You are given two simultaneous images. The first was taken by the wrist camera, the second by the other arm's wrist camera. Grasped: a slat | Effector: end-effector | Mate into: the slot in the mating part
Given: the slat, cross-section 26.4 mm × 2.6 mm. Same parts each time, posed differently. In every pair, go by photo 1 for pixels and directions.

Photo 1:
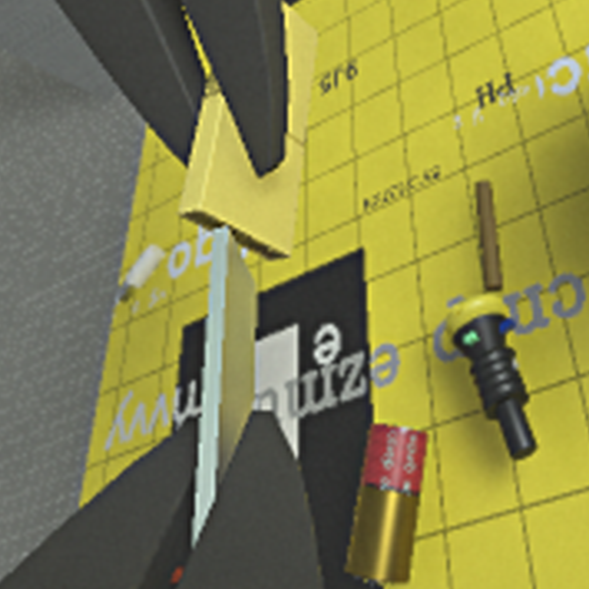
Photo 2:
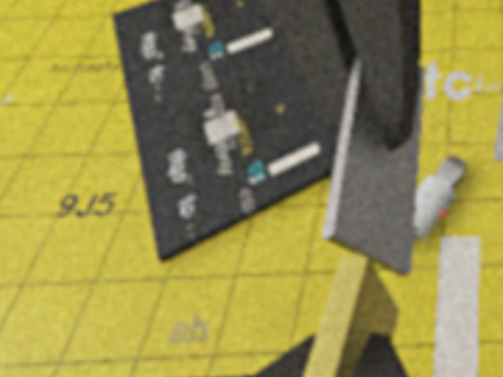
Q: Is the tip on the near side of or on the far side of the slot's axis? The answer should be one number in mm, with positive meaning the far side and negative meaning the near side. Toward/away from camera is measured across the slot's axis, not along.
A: -2

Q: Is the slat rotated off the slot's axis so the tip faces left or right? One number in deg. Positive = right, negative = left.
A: -7
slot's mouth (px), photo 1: [237, 237]
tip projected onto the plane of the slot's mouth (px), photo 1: [240, 233]

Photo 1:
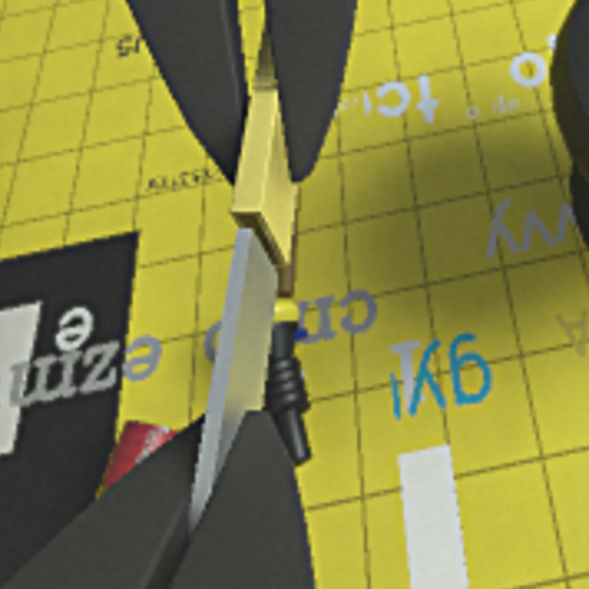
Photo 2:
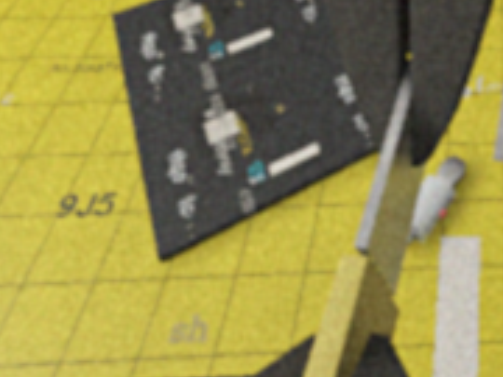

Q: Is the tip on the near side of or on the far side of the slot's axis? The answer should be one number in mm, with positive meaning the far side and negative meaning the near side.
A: 0

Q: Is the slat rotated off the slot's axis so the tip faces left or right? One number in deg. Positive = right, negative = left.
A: 0
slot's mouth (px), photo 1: [261, 241]
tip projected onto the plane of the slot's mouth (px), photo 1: [261, 241]

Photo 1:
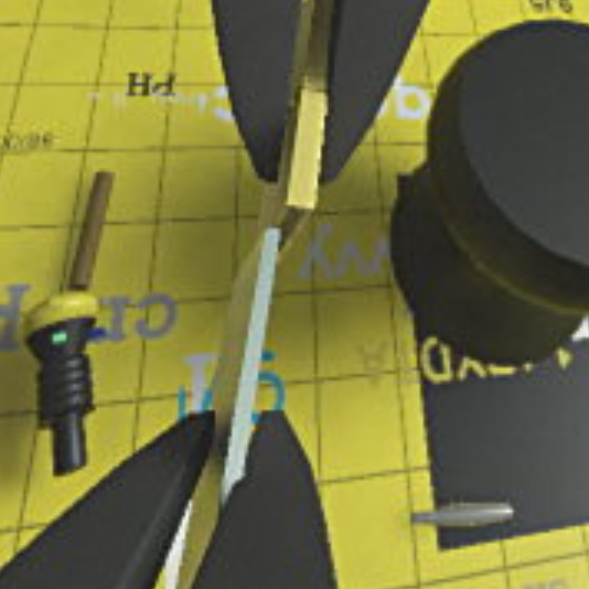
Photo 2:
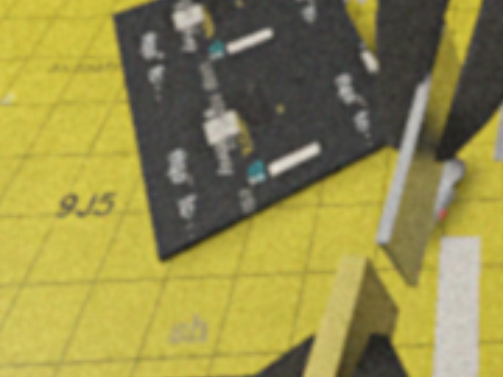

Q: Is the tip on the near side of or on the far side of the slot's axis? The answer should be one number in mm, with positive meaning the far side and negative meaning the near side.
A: 0

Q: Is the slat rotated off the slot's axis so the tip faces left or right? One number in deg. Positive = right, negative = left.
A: 1
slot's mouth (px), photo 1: [281, 235]
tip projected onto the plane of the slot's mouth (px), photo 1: [259, 234]

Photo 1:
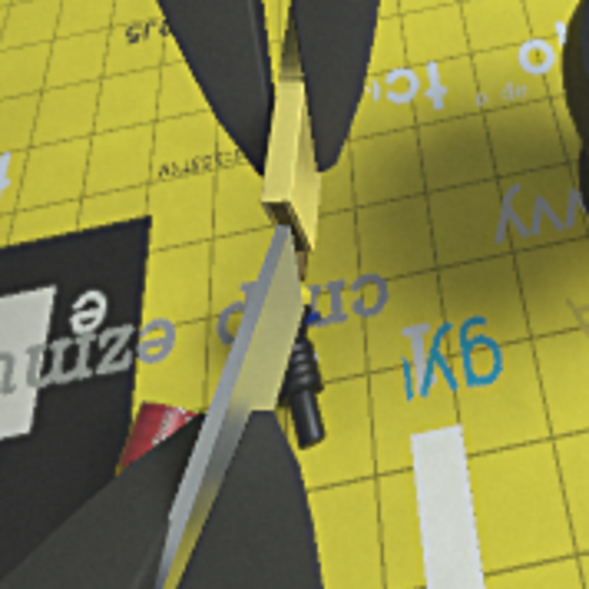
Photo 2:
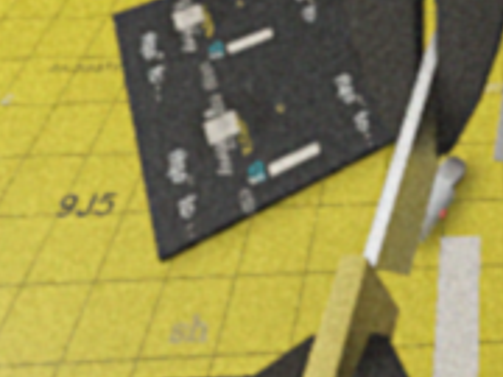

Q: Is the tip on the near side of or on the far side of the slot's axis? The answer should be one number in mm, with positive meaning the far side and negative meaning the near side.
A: 7

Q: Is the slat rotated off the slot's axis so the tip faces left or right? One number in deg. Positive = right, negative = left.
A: 12
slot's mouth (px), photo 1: [288, 229]
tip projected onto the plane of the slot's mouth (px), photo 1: [294, 241]

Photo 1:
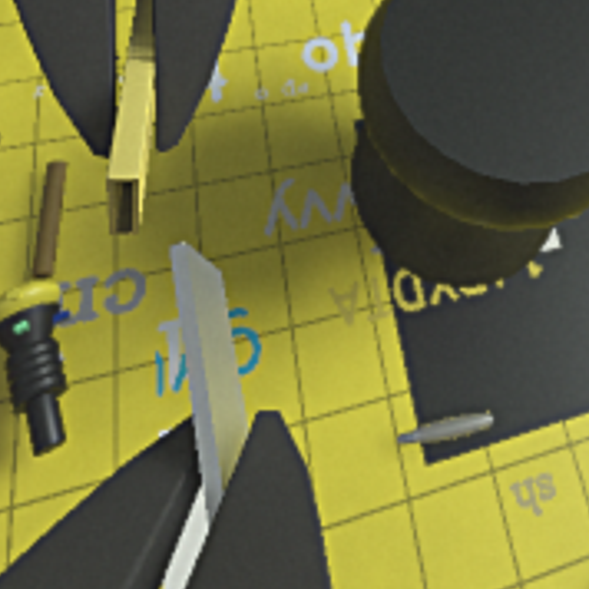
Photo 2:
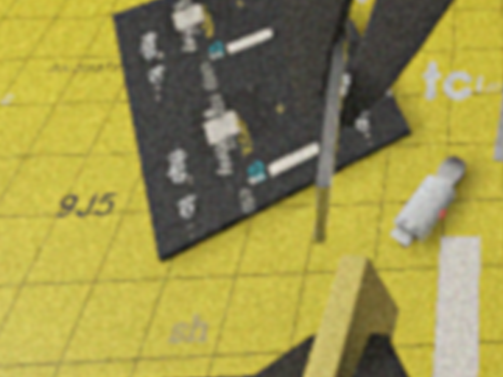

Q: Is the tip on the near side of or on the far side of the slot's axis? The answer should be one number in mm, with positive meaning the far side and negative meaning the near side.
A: -5

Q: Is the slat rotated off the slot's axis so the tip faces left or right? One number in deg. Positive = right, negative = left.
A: -14
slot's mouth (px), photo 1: [123, 208]
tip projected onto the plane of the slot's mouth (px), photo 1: [202, 198]

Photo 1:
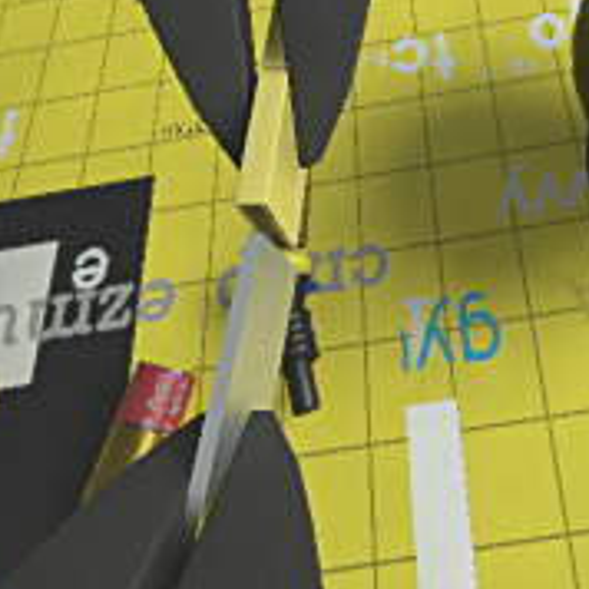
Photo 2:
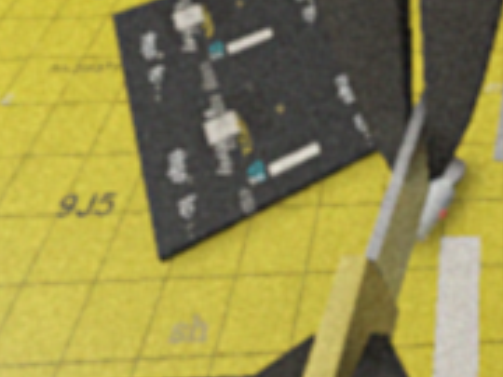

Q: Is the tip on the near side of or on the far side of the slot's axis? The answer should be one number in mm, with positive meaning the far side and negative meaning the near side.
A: 6

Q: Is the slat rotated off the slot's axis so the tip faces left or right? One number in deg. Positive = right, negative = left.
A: 3
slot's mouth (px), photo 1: [267, 228]
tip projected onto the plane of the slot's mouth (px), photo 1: [276, 238]
